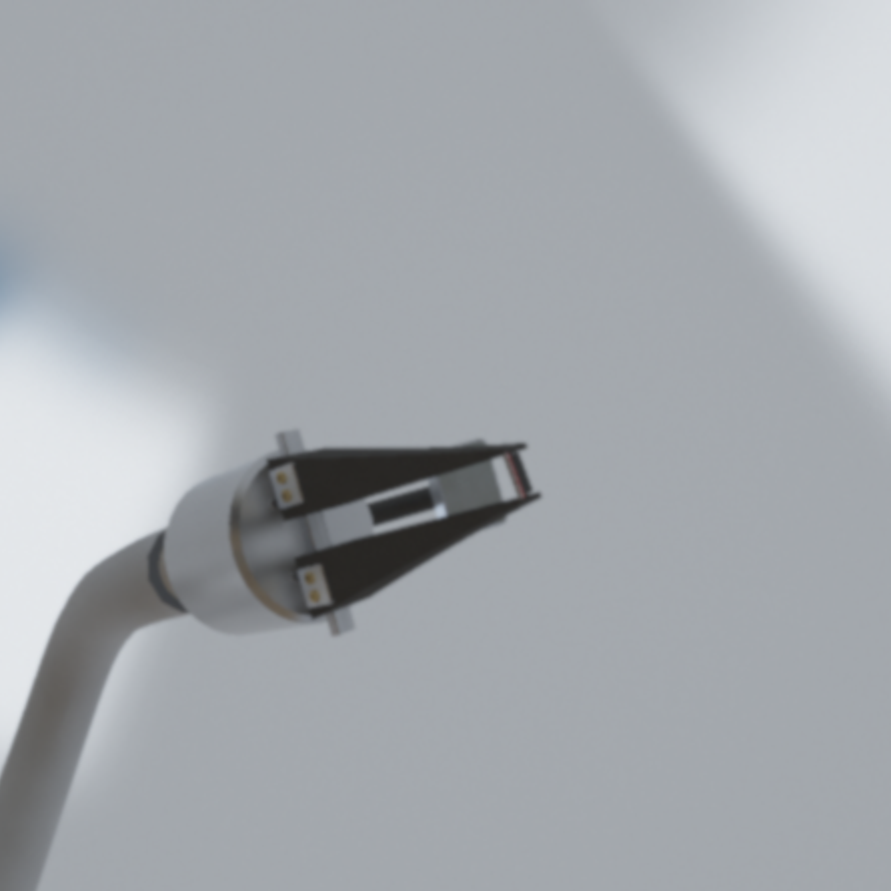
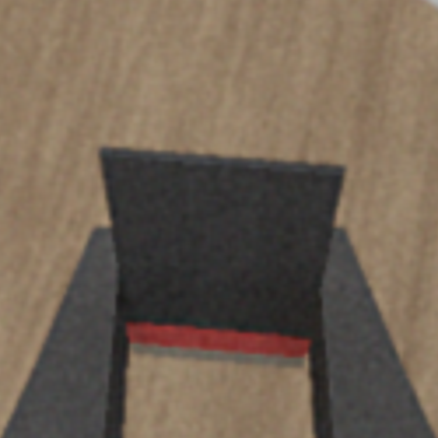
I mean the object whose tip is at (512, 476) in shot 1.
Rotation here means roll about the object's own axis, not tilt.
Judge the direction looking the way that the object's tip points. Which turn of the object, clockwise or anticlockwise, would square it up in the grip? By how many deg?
4.6 degrees anticlockwise
